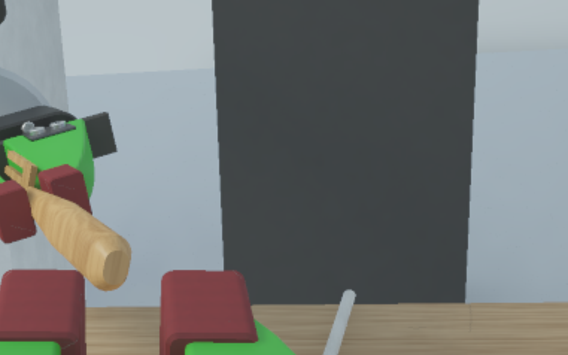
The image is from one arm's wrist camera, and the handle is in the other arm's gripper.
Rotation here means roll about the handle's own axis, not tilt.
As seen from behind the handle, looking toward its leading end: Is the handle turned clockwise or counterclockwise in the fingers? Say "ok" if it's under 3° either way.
counterclockwise
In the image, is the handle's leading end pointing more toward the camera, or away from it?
toward
